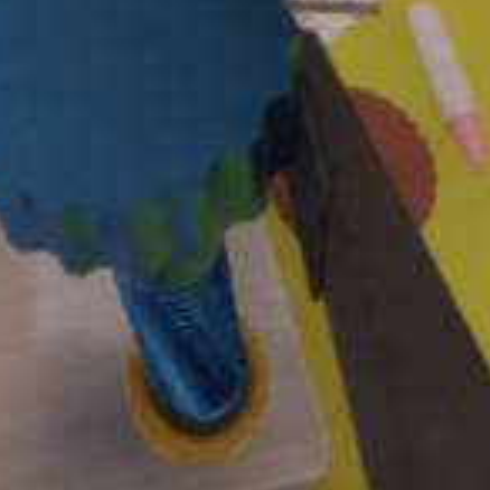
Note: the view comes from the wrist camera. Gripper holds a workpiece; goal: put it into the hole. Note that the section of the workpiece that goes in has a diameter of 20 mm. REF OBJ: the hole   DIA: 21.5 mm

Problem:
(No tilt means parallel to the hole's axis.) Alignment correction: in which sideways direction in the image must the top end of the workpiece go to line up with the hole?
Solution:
Right

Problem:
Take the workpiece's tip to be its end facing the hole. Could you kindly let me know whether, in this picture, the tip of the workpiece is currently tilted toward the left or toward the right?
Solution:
The tip is tilted toward the right.

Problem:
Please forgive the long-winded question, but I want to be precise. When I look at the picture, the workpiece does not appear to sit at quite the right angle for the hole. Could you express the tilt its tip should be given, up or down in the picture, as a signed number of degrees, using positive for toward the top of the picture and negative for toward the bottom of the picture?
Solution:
+6°
